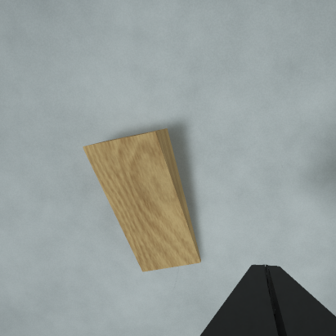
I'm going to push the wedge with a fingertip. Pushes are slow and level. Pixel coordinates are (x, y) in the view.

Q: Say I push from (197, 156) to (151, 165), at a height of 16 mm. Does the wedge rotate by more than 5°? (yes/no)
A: yes
